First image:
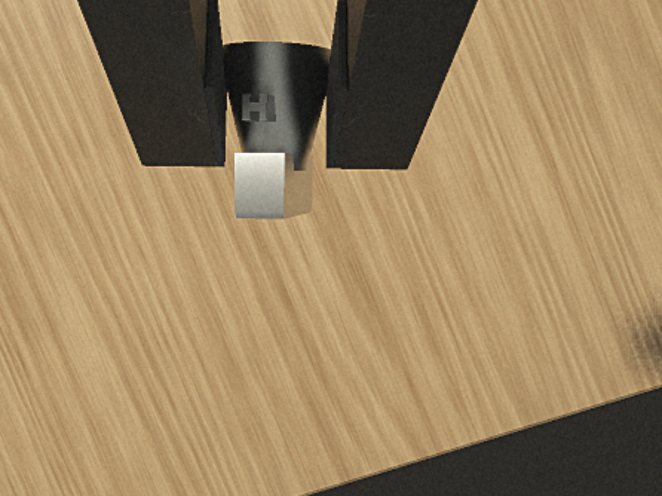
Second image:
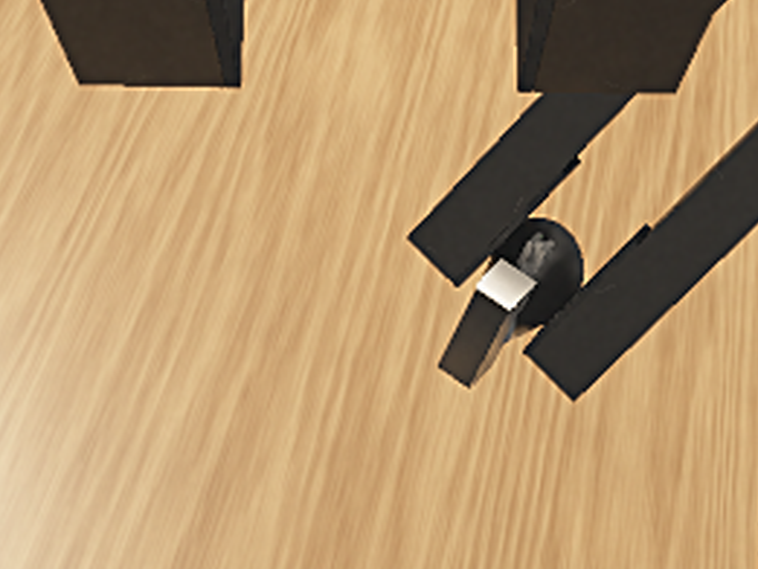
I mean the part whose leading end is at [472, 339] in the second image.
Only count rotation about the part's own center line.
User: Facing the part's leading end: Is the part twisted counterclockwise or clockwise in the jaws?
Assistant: Counterclockwise

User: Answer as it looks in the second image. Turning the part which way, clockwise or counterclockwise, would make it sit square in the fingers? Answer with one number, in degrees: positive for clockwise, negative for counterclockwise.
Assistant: 13
